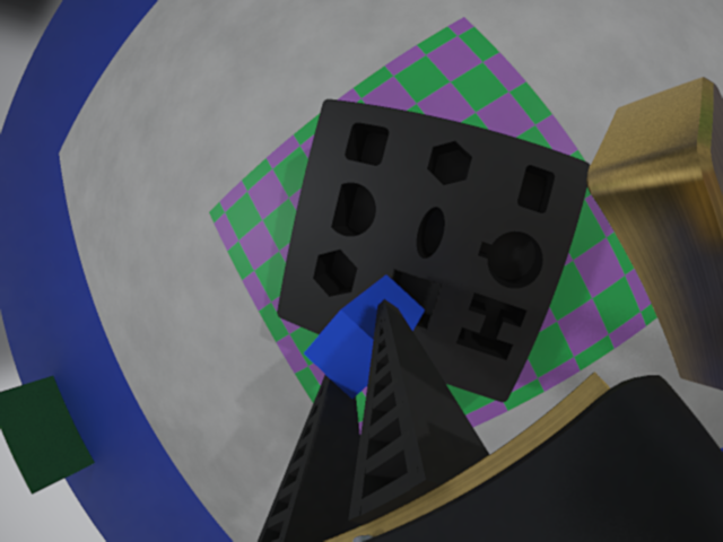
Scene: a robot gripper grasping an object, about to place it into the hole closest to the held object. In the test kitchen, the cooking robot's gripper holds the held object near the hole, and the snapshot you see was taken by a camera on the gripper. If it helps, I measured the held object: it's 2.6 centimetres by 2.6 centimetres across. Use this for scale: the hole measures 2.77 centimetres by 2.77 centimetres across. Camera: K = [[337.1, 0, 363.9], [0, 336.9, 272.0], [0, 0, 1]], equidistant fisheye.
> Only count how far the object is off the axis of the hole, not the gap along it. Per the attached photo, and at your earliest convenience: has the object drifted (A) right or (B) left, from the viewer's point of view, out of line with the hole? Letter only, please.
B
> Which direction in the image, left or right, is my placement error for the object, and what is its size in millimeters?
Left, 6.5 mm
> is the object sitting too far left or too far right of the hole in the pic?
too far left
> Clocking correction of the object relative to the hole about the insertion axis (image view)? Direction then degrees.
CCW 25 deg
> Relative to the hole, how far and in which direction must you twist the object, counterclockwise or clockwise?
Twist it 25° counterclockwise.
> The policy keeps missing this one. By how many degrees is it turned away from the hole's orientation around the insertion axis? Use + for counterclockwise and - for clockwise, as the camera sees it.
-25°
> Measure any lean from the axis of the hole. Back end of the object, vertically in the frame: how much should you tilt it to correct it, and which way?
3°, up
